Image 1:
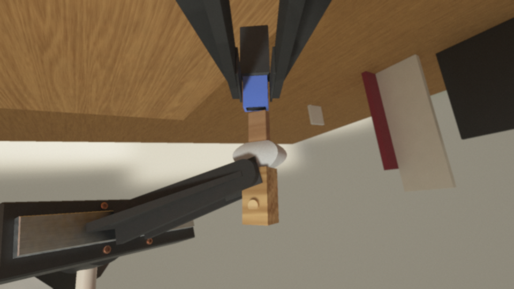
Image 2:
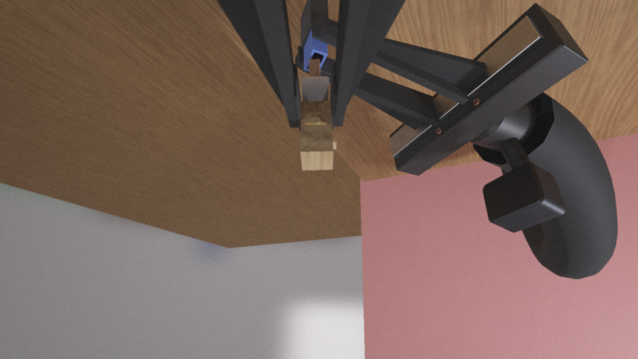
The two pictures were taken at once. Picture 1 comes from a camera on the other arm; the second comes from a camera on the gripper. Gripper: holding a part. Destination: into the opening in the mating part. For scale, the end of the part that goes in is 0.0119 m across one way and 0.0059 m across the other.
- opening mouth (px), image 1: (256, 108)
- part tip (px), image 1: (258, 112)
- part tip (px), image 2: (314, 67)
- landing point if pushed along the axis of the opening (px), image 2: (314, 64)

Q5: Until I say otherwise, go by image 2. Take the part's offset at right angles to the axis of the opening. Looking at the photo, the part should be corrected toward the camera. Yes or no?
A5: Yes

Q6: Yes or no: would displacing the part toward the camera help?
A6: Yes

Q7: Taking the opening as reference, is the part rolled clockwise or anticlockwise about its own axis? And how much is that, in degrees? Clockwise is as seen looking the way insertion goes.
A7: 22.8 degrees anticlockwise
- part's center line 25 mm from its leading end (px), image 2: (315, 99)
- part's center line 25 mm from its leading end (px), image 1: (259, 153)
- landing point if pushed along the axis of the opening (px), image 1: (258, 108)
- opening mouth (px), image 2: (315, 62)
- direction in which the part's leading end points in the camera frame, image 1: [-0.02, -0.98, 0.20]
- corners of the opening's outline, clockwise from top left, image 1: (245, 107), (265, 106), (266, 110), (246, 110)
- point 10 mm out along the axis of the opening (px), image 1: (256, 124)
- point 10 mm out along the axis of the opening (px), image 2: (315, 74)
